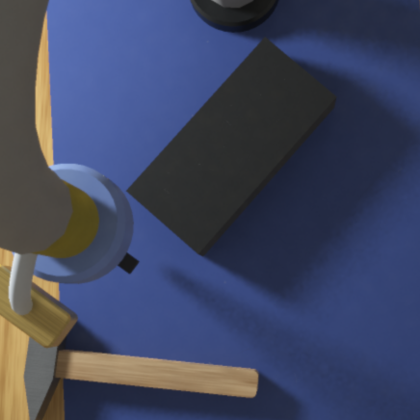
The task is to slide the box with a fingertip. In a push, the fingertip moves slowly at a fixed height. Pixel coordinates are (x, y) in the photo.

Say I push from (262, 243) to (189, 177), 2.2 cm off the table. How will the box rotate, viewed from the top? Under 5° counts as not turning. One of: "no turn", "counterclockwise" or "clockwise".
clockwise
